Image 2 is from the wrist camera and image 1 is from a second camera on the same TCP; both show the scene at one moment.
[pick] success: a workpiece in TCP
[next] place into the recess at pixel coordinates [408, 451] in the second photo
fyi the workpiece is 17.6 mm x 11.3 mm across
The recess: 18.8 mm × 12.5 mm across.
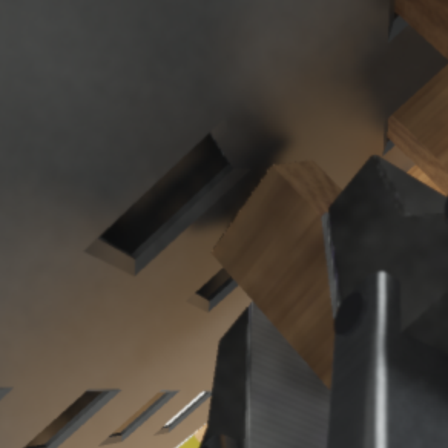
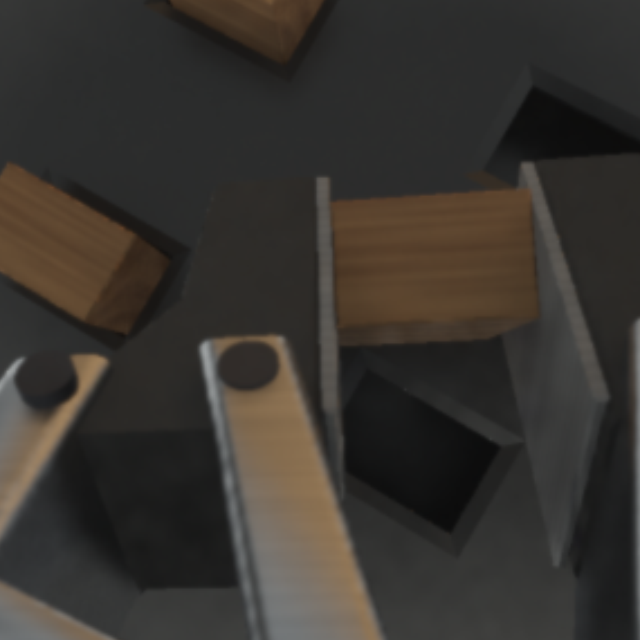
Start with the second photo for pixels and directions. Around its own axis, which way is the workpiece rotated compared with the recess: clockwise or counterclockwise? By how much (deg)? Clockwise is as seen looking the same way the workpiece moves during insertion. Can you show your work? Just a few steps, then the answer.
Across its leading end, its midline runs from [337, 300] to [483, 292]
Matched to the recess, that would run from [346, 261] to [474, 332]
So it's rolled about 33° counterclockwise
Final answer: counterclockwise, 33°
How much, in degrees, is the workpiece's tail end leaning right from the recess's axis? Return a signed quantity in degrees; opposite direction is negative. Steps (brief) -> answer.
Leading end at [409, 296]
30 mm back along its center line: [431, 260]
If it were straight, that would be at [431, 260]
The difference has a component of 0.0 px right
At about 11.43 px/mm, that's 0.0 / 11.43 = 0.0 mm
Its tail end leans asin(0.0 / 30) = 0° that way
Final answer: 0
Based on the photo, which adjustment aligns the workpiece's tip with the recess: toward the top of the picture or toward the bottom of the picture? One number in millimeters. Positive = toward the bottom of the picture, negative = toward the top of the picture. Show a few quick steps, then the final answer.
Leading end at [409, 296], recess at [408, 451]
Gap along the axis ≈ 2.0 mm
Pushed straight in, it lands at [408, 298]
Its miss has a component of 152.9 px toward the top of the picture
Scale that way ≈ 8.11 px/mm
Offset = 152.9 / 8.11 = 18.9 mm
Final answer: 18.9
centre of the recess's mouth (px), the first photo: [174, 206]
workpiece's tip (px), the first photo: [260, 205]
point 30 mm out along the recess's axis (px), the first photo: [327, 382]
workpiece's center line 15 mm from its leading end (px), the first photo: [324, 276]
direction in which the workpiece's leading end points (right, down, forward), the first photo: [-0.63, -0.75, 0.23]
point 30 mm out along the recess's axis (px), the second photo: [430, 472]
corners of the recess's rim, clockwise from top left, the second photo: [367, 368], [503, 446], [451, 536], [316, 455]
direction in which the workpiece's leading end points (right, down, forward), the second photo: [0.12, 0.09, 0.99]
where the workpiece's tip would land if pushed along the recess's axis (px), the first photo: [251, 196]
